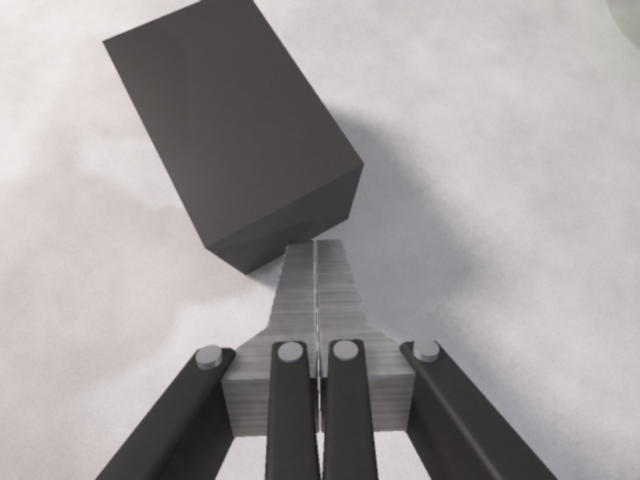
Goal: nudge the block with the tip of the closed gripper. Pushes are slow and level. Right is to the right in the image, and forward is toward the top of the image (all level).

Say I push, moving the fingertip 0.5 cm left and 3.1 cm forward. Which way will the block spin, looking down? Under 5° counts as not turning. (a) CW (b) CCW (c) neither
b

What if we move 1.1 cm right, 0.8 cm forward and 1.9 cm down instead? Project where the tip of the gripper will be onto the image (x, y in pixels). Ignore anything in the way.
(342, 249)
